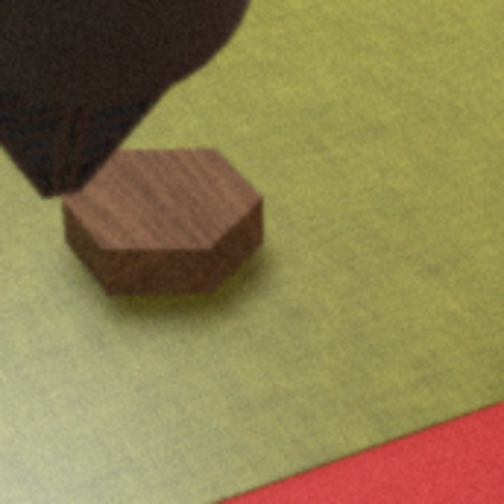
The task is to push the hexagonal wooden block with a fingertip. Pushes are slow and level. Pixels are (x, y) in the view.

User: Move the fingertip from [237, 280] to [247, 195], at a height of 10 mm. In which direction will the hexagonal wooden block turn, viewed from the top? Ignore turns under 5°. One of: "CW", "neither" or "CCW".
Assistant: CCW
